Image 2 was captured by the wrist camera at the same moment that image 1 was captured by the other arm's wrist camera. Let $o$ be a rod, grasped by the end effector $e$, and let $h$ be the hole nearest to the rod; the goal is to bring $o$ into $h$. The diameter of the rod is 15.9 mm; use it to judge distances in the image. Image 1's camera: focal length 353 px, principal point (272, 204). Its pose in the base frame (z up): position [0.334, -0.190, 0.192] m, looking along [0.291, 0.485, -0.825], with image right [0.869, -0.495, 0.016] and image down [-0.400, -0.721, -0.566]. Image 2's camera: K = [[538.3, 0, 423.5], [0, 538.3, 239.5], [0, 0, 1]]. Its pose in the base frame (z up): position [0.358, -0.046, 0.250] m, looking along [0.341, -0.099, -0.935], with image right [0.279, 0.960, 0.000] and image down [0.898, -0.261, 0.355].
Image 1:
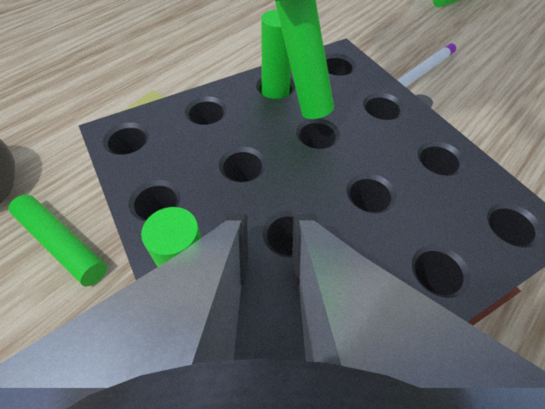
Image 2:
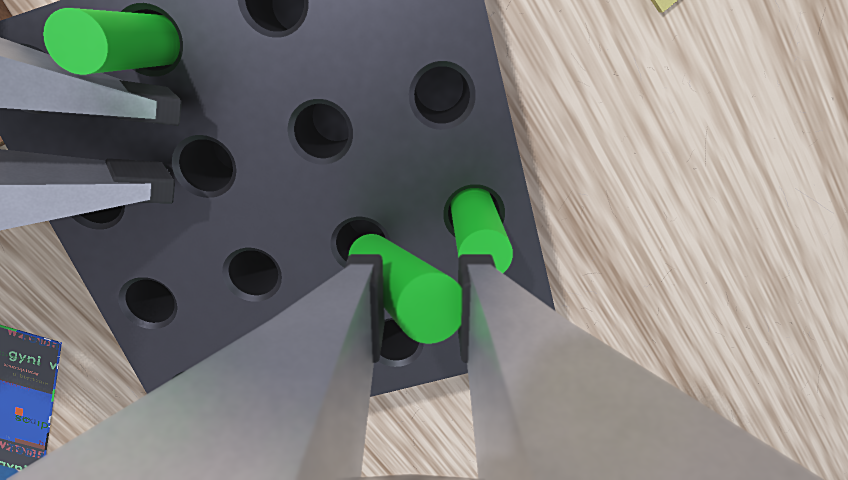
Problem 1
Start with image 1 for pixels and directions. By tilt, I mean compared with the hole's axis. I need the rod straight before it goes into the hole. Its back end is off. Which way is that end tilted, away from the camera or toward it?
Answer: Away from the camera.
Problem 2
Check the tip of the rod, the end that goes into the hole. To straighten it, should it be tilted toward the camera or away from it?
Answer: Away from it
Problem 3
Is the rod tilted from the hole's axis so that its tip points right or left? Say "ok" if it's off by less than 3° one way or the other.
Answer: Right
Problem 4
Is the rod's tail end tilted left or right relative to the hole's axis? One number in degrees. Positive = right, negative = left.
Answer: -18
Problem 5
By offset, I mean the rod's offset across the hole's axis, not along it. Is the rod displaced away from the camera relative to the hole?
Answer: Yes
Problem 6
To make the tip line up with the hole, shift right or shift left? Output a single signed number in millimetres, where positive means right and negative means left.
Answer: 2.0
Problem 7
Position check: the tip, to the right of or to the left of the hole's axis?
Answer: Left
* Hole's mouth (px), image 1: (318, 132)
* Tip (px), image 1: (317, 110)
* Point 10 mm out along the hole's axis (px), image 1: (320, 117)
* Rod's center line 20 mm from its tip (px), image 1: (309, 71)
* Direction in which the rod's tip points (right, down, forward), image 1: [0.26, 0.71, 0.65]
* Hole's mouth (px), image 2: (360, 245)
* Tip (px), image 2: (371, 256)
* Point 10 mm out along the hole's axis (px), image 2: (357, 255)
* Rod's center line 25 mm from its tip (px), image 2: (386, 269)
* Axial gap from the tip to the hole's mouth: 10.8 mm
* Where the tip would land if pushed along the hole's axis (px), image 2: (373, 245)
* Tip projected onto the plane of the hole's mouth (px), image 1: (315, 126)
